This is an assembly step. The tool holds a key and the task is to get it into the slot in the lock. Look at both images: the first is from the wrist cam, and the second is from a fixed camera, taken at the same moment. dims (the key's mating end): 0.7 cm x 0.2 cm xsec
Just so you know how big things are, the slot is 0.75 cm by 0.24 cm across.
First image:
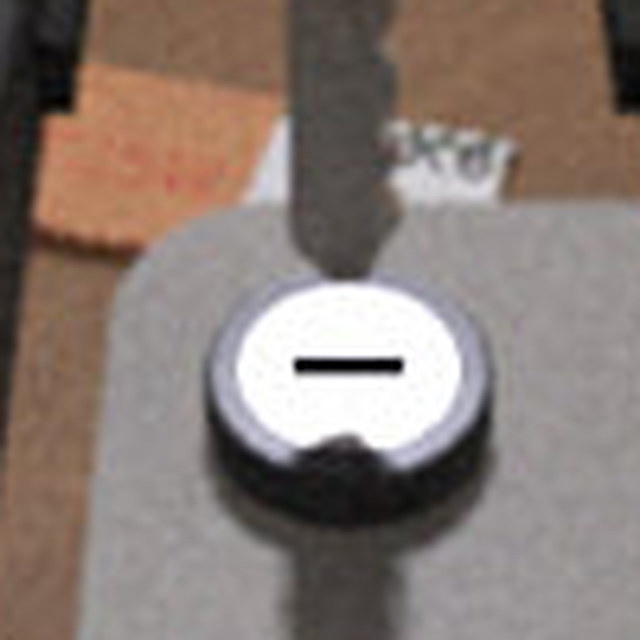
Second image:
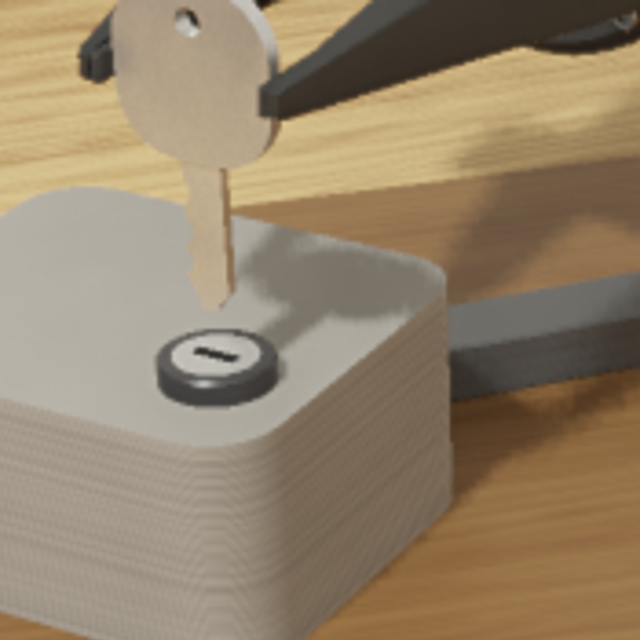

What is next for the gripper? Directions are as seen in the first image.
It's lined up and straight, so push it straight in.
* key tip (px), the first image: [348, 272]
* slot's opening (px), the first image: [348, 366]
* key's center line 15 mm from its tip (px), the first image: [347, 74]
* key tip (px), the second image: [212, 307]
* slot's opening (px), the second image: [216, 355]
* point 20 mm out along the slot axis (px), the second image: [206, 227]
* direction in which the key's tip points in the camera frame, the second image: [0.01, 0.80, 0.60]
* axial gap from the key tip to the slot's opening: 7.5 mm
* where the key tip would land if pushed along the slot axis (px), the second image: [216, 354]
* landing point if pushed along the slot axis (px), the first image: [348, 366]
